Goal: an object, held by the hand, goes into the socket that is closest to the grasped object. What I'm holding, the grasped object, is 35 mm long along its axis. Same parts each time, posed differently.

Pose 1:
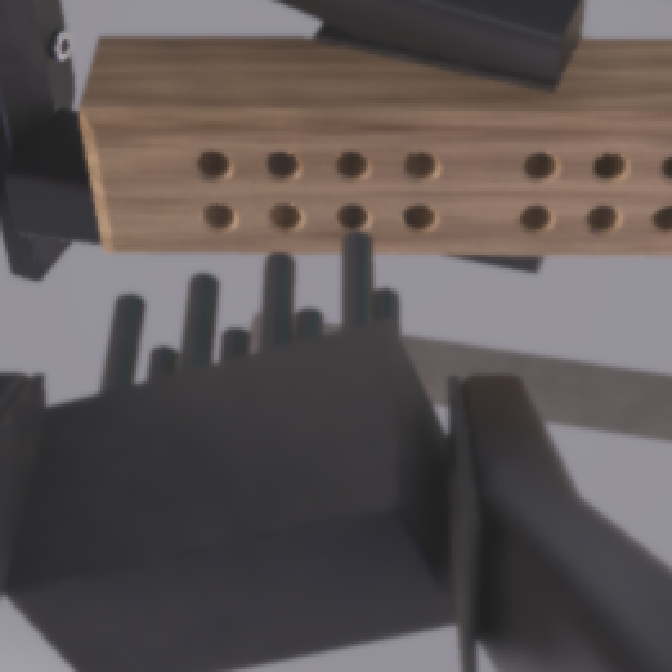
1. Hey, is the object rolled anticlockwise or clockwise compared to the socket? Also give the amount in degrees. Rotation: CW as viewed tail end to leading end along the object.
19° anticlockwise
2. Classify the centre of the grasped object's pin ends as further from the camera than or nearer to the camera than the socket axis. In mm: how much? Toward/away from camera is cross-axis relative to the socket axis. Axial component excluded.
7.2 mm nearer
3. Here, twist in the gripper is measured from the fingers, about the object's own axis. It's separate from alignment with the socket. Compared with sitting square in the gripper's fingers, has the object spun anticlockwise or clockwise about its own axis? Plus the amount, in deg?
19° anticlockwise
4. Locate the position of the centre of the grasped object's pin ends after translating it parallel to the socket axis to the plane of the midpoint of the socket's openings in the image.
(274, 141)
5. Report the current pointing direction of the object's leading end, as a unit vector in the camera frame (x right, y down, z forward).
[-0.02, -0.65, 0.76]
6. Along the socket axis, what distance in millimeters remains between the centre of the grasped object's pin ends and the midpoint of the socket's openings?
25.9 mm

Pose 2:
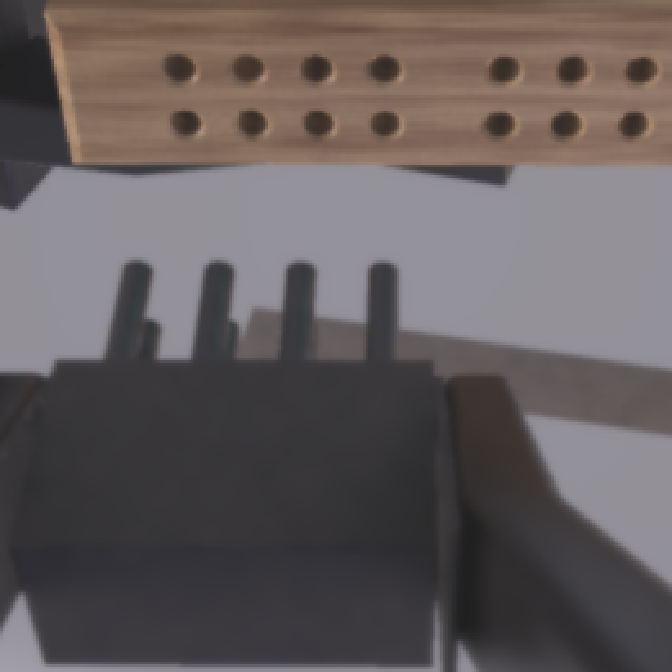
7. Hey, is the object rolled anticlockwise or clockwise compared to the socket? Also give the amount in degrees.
0°
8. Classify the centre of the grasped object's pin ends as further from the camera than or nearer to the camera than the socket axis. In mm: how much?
0.0 mm
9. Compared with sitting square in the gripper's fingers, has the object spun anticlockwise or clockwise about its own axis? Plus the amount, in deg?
0°
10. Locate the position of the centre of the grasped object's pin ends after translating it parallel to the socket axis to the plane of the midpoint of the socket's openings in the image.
(283, 98)
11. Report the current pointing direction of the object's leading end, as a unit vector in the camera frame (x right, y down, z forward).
[0.01, -0.65, 0.76]
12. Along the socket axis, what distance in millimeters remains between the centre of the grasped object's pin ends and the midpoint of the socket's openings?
34.1 mm

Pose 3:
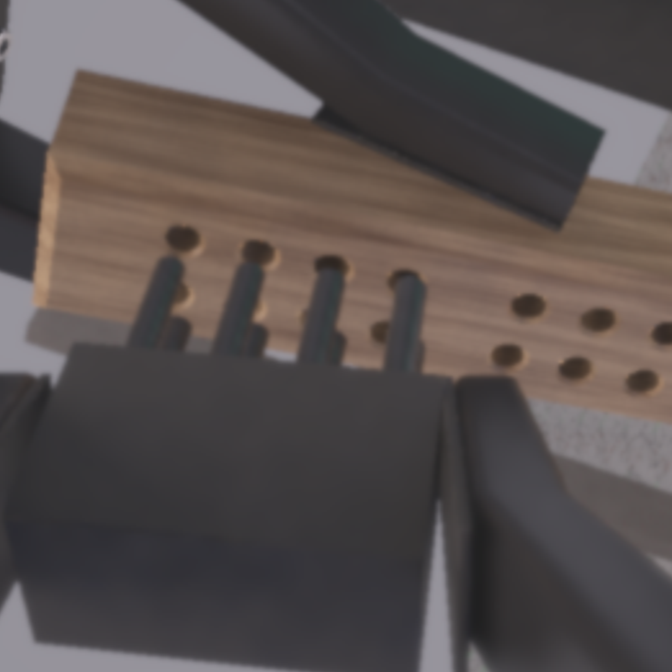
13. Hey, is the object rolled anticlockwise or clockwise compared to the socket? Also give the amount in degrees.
13° anticlockwise
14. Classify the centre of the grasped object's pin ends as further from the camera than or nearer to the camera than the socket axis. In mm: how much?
6.1 mm nearer
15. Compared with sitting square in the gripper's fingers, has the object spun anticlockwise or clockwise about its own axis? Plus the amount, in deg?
0°
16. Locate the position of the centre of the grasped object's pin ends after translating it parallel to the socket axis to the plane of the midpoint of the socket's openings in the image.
(298, 248)
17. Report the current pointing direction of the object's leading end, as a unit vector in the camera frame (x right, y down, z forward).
[0.12, -0.62, 0.78]
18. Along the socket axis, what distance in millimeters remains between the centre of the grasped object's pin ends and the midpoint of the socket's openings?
8.8 mm

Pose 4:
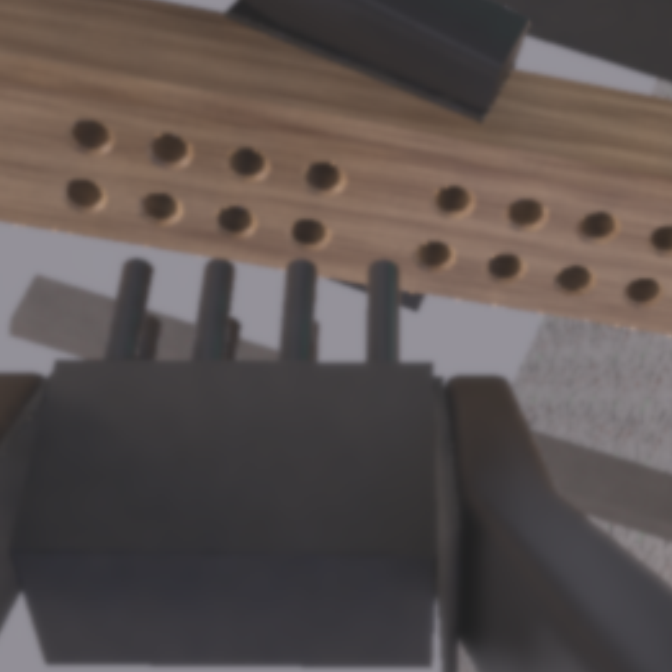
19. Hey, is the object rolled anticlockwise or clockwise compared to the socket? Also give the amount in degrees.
13° anticlockwise
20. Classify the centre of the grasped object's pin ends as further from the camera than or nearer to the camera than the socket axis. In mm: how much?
3.1 mm further
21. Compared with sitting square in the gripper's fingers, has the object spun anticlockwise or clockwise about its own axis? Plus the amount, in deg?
0°
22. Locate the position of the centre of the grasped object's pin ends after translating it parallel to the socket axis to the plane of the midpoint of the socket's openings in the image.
(271, 219)
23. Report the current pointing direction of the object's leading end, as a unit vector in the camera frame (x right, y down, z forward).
[0.01, -0.67, 0.74]
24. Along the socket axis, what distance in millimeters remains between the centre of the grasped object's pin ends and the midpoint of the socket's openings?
12.0 mm
